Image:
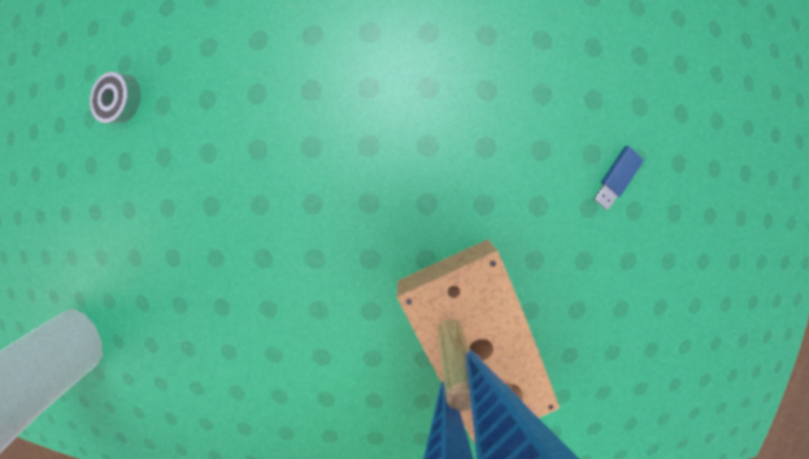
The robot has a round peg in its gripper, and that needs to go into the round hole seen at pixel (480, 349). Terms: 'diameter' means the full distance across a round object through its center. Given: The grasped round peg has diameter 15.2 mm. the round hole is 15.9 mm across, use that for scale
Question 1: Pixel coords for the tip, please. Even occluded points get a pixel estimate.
[450, 330]

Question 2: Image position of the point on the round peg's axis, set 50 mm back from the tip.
[459, 374]

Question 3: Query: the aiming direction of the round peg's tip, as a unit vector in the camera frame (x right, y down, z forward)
[0.00, -0.27, 0.96]

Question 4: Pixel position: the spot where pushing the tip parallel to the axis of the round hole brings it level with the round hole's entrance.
[448, 321]

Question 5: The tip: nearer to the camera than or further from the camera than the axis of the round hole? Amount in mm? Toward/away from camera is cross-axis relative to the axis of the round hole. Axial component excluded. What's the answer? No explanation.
nearer, 24.6 mm

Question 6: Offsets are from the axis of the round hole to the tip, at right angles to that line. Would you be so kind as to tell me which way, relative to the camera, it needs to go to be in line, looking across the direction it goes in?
Away from the camera

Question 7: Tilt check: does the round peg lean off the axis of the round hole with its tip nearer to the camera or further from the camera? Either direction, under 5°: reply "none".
none

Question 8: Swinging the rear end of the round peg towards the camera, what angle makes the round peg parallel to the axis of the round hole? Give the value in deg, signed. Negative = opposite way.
0.1

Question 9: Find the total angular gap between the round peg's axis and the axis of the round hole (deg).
0.1°
